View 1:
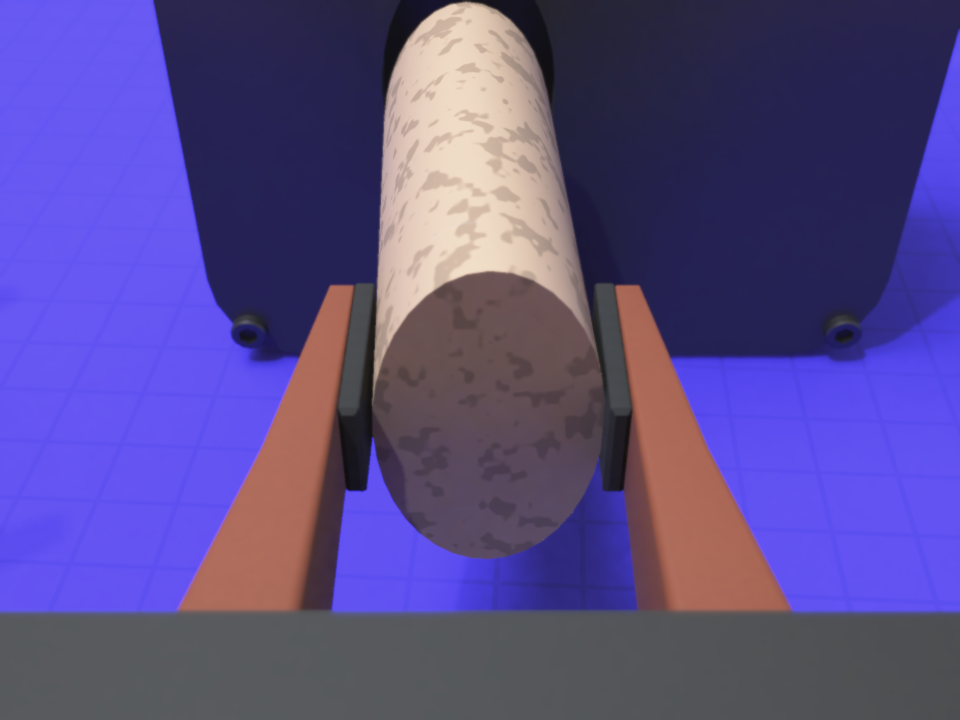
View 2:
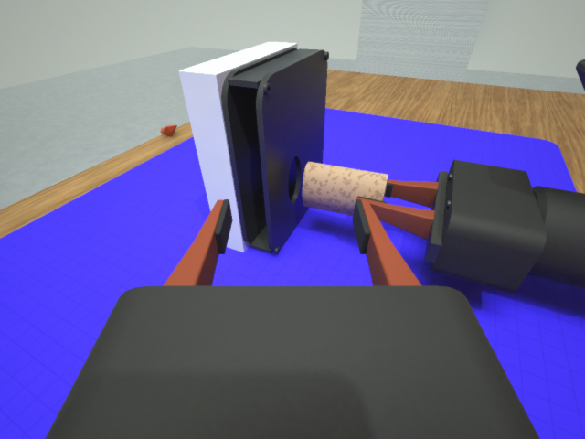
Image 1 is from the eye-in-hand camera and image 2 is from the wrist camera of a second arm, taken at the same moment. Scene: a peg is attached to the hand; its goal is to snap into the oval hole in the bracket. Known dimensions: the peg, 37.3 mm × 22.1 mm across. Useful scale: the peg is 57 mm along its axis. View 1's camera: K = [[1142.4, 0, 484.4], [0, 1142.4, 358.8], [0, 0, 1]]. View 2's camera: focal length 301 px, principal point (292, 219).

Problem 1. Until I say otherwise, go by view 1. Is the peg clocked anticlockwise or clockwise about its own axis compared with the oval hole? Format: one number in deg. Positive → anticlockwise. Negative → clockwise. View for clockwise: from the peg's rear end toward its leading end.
0
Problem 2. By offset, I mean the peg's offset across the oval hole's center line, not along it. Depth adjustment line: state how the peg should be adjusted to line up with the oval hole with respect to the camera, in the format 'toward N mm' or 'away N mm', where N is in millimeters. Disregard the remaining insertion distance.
toward 1.3 mm
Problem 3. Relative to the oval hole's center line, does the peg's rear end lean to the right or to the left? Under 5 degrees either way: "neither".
neither
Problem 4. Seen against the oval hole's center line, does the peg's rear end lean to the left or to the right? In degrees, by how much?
Right, 3 degrees
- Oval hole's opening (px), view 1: (468, 92)
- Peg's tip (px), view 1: (467, 137)
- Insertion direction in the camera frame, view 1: [0.00, -0.64, 0.77]
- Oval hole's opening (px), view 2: (294, 180)
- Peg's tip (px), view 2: (307, 184)
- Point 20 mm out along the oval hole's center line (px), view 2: (319, 185)
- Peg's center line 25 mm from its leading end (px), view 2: (339, 190)
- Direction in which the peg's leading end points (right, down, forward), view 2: [-0.93, -0.21, 0.30]
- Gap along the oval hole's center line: 10.2 mm
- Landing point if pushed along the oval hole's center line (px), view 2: (294, 182)
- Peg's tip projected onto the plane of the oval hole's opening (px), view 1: (468, 101)
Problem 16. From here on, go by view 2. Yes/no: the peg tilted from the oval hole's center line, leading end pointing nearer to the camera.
Yes
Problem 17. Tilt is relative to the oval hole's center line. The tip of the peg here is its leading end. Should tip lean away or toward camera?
away
